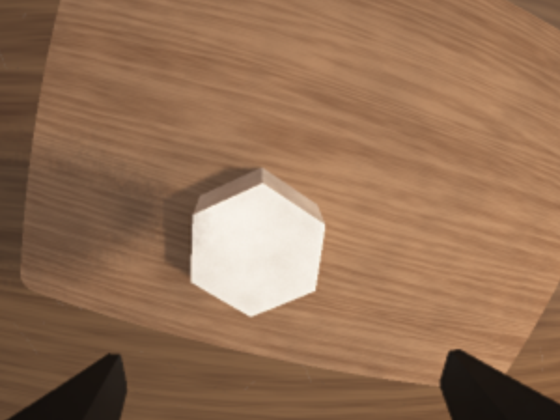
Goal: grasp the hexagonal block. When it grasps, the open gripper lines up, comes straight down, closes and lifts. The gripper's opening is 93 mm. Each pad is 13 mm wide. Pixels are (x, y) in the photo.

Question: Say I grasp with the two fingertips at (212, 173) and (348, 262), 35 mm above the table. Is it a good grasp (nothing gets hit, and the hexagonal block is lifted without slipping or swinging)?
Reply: No
